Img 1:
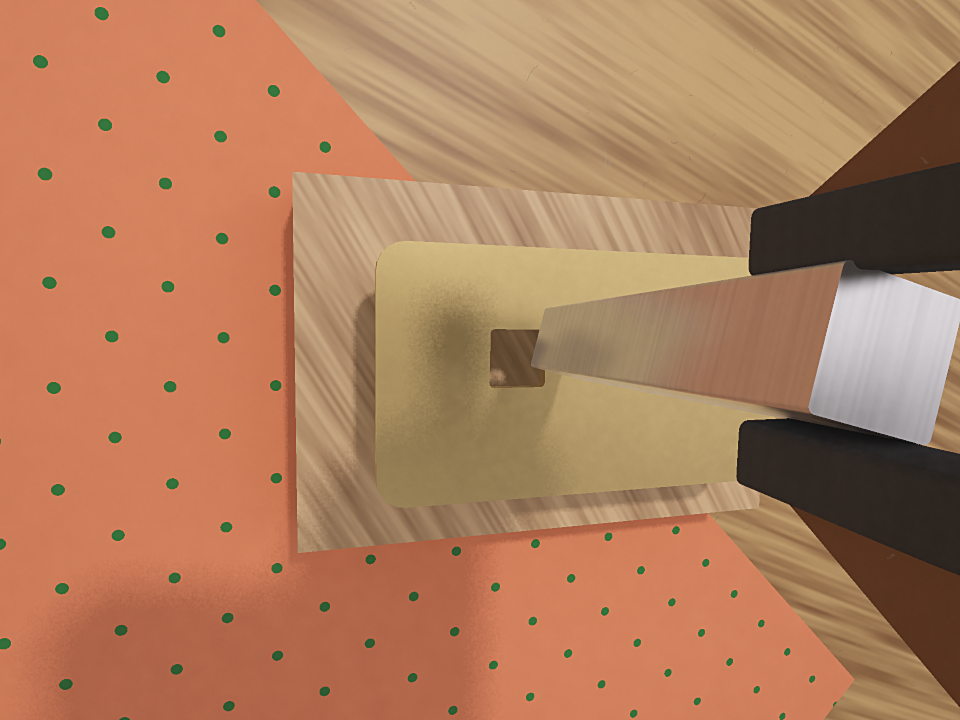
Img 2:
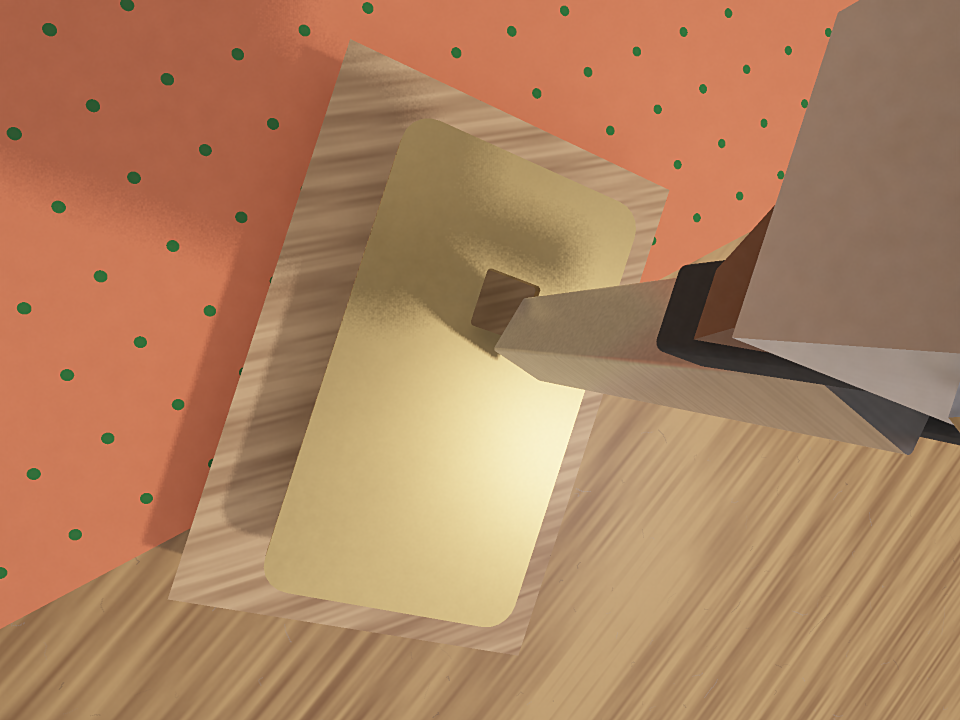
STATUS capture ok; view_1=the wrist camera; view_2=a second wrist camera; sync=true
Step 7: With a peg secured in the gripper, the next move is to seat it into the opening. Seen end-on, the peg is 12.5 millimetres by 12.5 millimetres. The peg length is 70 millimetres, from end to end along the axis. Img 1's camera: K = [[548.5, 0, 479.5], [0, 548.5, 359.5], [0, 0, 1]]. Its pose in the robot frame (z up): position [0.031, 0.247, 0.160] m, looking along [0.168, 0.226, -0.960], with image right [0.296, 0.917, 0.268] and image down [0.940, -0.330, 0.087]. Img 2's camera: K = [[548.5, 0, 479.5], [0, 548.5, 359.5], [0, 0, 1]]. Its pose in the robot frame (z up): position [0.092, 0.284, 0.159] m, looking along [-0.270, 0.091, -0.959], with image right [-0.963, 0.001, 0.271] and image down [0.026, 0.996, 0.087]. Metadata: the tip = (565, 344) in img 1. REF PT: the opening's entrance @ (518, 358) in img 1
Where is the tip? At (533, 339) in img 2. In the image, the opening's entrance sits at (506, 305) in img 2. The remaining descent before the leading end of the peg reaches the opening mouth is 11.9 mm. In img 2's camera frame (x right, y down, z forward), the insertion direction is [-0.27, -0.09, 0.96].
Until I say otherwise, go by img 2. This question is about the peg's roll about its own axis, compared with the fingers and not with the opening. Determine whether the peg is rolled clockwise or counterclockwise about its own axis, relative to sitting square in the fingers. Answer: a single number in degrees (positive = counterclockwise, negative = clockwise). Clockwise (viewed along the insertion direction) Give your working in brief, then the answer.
Across its tip, its midline runs from (517, 366) to (548, 313)
Square in the fingers, that would run from (524, 369) to (542, 310)
So it's rolled about 15° clockwise
=> -15
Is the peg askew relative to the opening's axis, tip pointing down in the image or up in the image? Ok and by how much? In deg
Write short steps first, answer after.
Tip at (533, 339)
30 mm back along its center line: (617, 343)
If it were straight, that would be at (606, 350)
The difference has a component of 7.6 px up in the image
At about 6.69 px/mm, that's 7.6 / 6.69 = 1.1 mm
Its back end leans asin(1.1 / 30) = 2° that way, so its tip points down in the image
=> down, 2°
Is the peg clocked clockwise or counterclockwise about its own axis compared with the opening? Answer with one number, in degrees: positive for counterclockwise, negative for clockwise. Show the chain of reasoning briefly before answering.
Across its tip, its midline runs from (517, 366) to (548, 313)
Matched to the opening, that would run from (524, 369) to (541, 310)
So it's rolled about 15° clockwise
=> -15
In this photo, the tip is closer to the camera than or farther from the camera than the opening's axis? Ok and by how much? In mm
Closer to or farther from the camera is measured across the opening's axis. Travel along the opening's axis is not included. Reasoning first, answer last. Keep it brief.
Img 2: tip at (533, 339), opening at (506, 305)
Img 1: tip at (565, 344), opening at (518, 358)
Let g be the gap along the axis, d the offset away from img 2's camera, and s the offset downward in img 2
s ≈ 6.8 mm
In img 2 it looks 5.3 mm out along the axis: 0.32 g + 0.94 d - 0.08 s = 5.3
In img 1 it looks 8.7 mm out along the axis: 0.34 g - 0.46 d + 0.82 s = 8.7
Solving: g = 12.0 mm, d = 2.1 mm
=> farther, 2.1 mm
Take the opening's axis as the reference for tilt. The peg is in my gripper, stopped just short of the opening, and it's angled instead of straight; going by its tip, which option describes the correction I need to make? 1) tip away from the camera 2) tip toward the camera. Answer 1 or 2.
1
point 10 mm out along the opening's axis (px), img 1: (534, 362)
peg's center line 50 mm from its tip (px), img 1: (724, 349)
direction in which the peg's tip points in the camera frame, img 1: [-0.22, -0.04, 0.98]
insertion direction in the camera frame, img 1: [-0.27, -0.09, 0.96]
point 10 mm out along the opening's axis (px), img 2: (521, 305)
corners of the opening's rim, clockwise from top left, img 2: (488, 267), (541, 287), (523, 342), (469, 324)
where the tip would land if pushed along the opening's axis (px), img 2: (513, 337)
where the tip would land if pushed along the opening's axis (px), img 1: (543, 341)
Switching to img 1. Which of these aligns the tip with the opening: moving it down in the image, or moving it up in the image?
down
